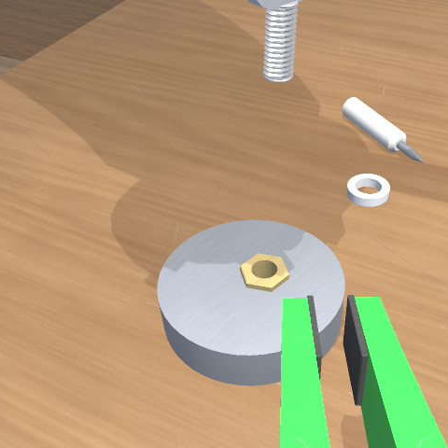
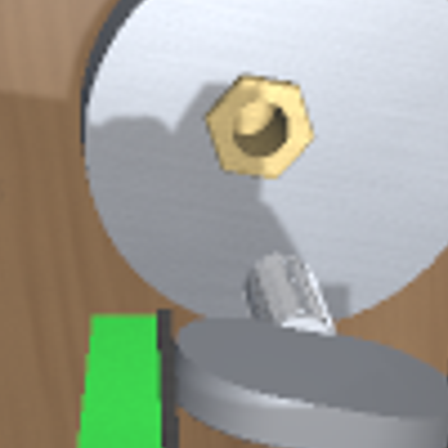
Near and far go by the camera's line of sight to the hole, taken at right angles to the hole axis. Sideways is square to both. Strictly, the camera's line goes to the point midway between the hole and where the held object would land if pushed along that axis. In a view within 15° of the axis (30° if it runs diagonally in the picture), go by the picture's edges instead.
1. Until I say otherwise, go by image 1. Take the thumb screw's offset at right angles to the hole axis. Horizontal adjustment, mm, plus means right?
-5 mm

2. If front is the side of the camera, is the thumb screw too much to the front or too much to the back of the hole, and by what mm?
Too much to the back, 7 mm.

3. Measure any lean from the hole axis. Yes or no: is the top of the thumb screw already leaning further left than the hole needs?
no

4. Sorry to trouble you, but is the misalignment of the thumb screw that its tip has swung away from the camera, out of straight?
No

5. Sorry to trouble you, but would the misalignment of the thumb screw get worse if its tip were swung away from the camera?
No
